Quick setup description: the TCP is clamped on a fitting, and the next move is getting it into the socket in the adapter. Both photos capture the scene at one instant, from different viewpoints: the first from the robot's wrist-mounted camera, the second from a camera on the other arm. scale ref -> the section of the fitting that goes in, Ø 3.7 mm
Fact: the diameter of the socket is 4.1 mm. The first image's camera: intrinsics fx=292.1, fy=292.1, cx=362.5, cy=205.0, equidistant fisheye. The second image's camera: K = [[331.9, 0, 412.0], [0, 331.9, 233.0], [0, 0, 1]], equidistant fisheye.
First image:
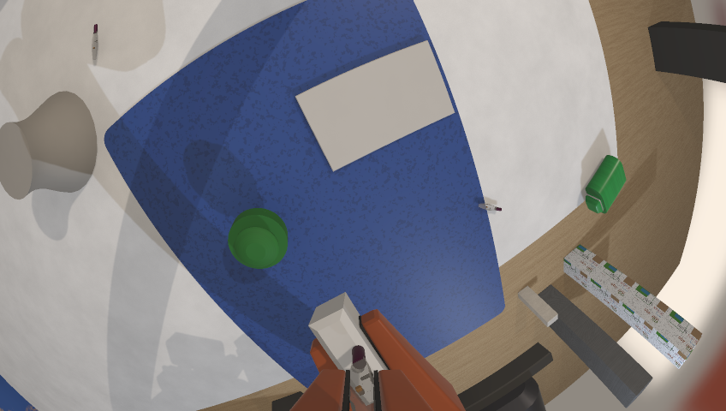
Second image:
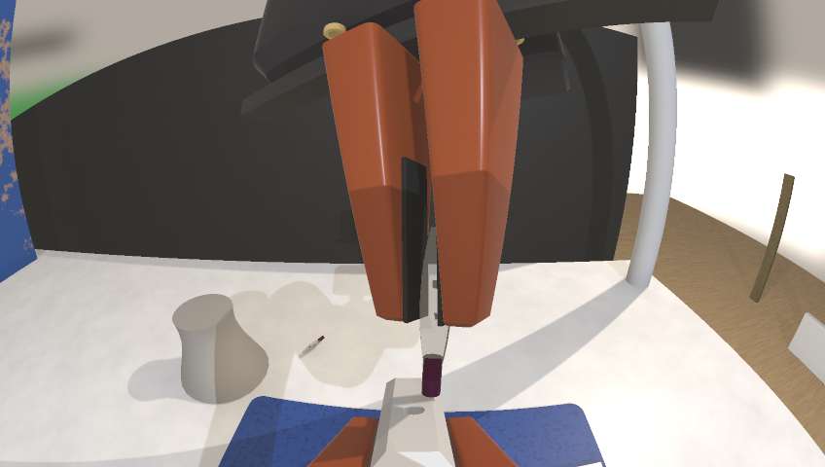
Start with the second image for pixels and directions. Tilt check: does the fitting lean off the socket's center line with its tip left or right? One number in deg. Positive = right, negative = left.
-2
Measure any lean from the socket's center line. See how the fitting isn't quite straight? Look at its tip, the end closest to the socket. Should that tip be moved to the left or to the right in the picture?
Right
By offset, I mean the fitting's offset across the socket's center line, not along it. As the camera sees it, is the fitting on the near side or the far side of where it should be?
the far side
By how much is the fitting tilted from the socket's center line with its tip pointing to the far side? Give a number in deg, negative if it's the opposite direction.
1
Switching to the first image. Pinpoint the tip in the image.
(358, 350)
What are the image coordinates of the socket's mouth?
(357, 367)
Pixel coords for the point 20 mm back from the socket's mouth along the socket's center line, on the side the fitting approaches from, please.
(357, 407)
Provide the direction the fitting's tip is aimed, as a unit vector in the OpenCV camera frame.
[-0.06, 0.00, 1.00]
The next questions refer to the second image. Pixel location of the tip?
(430, 393)
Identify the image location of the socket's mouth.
(413, 409)
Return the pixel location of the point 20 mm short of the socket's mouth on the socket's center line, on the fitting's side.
(413, 303)
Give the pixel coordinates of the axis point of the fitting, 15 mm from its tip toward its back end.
(434, 321)
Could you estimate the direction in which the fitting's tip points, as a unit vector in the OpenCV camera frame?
[-0.04, 1.00, -0.04]
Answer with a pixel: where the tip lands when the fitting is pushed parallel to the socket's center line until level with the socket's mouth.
(430, 396)
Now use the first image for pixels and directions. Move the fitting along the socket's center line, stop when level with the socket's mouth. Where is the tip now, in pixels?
(358, 349)
